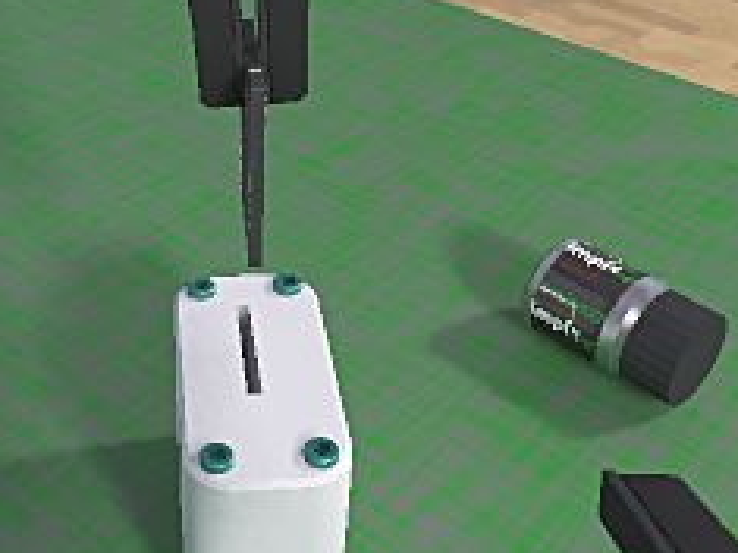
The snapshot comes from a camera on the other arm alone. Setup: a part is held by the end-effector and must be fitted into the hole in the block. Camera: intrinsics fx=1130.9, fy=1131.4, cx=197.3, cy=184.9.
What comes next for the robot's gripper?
Move the part 1.1 mm away from the camera. Then guide it straight in.
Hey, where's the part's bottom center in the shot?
(250, 224)
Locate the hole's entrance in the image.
(248, 347)
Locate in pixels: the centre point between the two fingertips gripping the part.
(253, 99)
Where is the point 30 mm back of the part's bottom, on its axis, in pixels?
(252, 63)
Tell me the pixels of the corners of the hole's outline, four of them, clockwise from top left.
(235, 305), (248, 304), (262, 393), (247, 394)
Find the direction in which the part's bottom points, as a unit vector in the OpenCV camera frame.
[0.02, 0.84, 0.54]
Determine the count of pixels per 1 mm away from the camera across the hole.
3.7
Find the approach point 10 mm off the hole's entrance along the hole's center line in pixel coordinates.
(248, 304)
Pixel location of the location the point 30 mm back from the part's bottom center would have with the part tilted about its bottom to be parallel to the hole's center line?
(252, 63)
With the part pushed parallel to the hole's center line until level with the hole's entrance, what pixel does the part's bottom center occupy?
(249, 351)
